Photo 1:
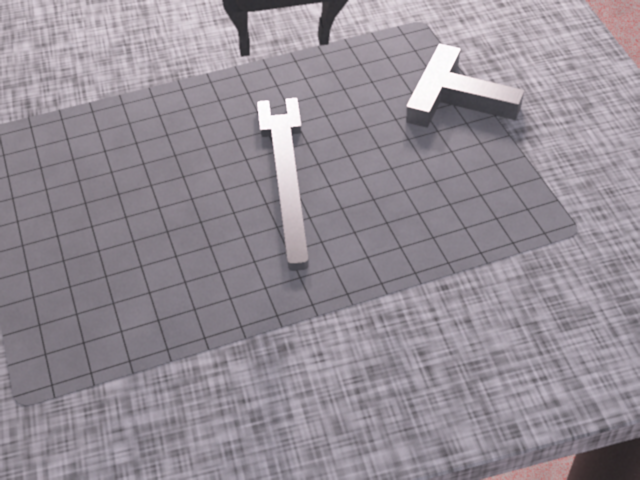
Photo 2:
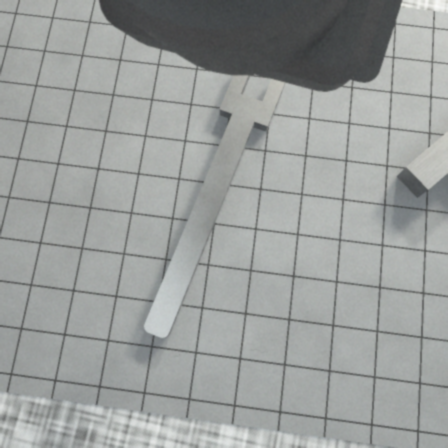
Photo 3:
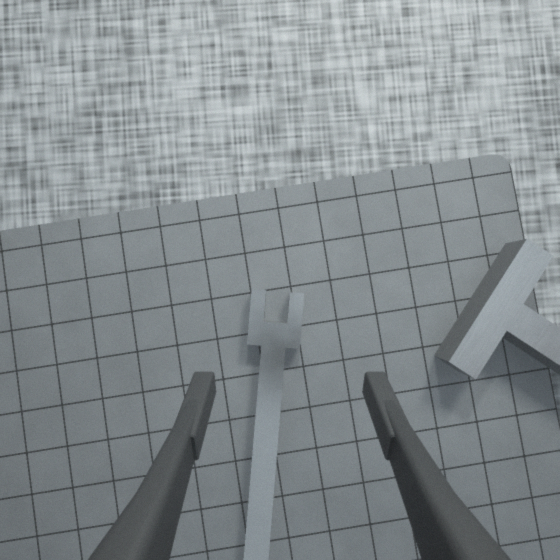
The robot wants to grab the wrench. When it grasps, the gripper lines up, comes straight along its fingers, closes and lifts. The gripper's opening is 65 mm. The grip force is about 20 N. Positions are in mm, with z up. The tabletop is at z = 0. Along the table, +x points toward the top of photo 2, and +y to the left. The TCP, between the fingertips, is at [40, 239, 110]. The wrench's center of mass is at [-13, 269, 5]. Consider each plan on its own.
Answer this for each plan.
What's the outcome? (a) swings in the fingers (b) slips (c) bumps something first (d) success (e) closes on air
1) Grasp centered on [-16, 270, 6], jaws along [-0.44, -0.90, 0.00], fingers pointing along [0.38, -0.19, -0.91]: d
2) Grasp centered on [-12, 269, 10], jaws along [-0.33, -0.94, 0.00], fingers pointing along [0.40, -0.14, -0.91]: d
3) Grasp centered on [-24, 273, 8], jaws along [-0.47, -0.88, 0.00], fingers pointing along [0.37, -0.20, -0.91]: d
